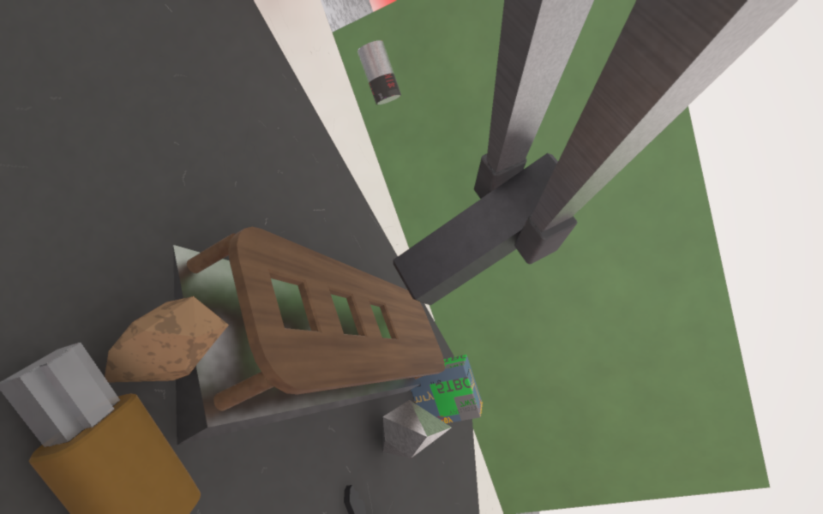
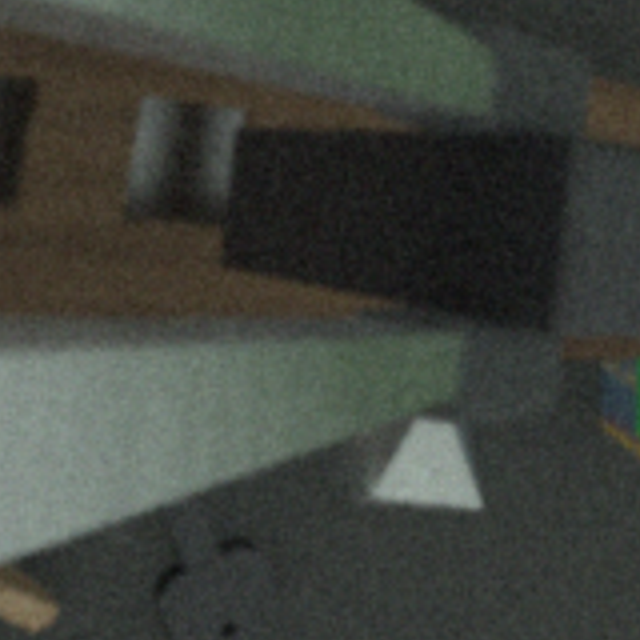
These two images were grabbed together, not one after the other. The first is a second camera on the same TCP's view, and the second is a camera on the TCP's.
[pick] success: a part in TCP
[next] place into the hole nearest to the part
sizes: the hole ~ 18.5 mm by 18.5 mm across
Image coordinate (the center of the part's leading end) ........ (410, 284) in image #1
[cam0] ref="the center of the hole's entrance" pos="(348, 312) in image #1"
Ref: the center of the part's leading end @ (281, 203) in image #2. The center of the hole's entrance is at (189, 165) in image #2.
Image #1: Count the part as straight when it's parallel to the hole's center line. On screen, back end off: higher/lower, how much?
Higher, 7°
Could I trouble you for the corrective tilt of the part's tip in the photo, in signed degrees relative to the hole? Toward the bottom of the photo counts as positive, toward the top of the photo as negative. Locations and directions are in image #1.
-7°
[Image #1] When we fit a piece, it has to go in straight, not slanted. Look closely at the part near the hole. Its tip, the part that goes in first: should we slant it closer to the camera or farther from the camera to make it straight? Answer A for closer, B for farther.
B
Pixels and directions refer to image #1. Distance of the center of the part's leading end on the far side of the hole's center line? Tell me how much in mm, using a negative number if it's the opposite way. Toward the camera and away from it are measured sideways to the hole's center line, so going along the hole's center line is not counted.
1.6
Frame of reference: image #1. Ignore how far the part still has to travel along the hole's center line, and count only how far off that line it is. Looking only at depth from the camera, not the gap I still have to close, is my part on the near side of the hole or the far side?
It's on the far side.
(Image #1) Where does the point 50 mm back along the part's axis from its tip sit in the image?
(520, 210)
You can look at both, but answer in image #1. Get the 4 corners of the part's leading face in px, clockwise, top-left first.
(393, 264), (407, 272), (426, 304), (412, 299)
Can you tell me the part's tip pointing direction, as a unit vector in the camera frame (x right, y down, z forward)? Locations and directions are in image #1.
[-0.81, 0.56, 0.16]
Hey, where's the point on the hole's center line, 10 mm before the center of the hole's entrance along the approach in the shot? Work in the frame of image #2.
(216, 176)
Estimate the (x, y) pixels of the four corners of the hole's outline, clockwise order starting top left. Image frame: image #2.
(145, 96), (253, 112), (233, 231), (124, 220)
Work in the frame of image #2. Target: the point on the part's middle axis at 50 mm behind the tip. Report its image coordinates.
(513, 228)
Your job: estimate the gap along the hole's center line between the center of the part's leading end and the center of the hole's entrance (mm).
27.3 mm
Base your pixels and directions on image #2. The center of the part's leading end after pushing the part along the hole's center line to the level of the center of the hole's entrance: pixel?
(200, 170)
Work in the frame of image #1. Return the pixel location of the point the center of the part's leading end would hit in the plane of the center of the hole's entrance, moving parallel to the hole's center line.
(351, 314)
